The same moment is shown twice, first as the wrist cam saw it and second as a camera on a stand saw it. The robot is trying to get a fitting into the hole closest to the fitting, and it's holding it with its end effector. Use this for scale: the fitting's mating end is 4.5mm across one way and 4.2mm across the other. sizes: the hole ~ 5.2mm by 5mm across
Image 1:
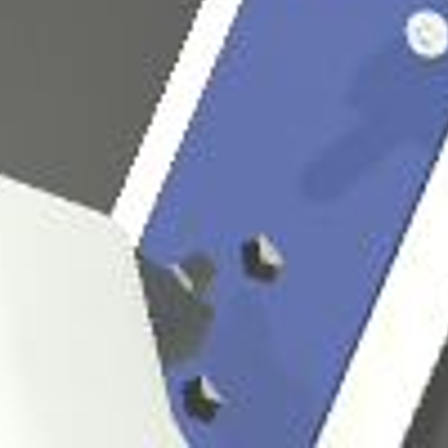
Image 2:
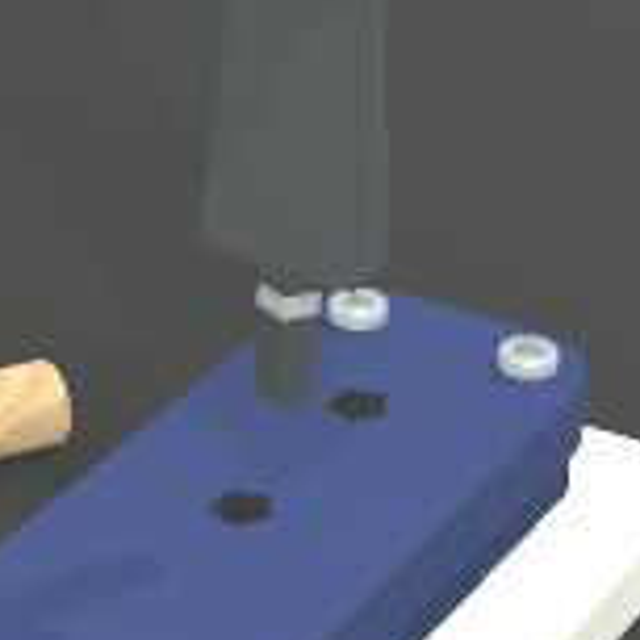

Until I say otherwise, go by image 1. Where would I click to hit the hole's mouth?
(260, 259)
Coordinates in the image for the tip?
(203, 270)
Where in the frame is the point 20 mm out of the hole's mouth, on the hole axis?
(199, 312)
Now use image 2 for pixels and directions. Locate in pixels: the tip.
(284, 397)
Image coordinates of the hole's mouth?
(243, 507)
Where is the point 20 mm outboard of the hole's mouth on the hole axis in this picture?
(243, 273)
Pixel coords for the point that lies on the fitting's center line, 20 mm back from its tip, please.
(298, 157)
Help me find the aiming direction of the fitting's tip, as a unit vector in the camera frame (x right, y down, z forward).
[-0.07, 0.80, 0.59]
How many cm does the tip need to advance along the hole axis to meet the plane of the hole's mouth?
1.0 cm
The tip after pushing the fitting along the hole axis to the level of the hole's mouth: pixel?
(283, 517)
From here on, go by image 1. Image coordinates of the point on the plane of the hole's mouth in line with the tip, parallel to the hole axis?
(234, 244)
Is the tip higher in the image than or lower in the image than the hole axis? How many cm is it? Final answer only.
0.1 cm higher
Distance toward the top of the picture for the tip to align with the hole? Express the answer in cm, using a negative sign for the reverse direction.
-0.1
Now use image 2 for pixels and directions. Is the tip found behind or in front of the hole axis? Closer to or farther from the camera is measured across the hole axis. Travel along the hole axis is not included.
in front
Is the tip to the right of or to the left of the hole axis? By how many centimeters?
0.3 cm right
